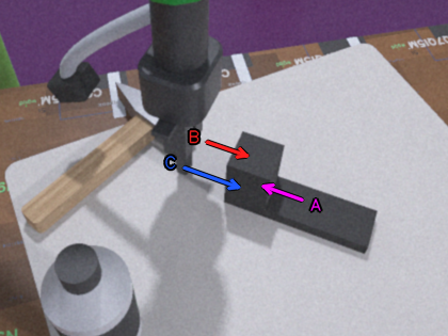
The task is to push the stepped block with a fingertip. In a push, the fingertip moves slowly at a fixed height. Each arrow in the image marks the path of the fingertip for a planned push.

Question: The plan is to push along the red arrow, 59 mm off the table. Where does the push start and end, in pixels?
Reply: From (207, 142) to (246, 155)

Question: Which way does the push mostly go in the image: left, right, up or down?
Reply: right

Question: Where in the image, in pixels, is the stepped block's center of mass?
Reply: (275, 188)

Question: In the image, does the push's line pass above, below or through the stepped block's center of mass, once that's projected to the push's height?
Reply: Through it

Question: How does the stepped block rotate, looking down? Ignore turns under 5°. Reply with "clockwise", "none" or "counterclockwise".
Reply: none
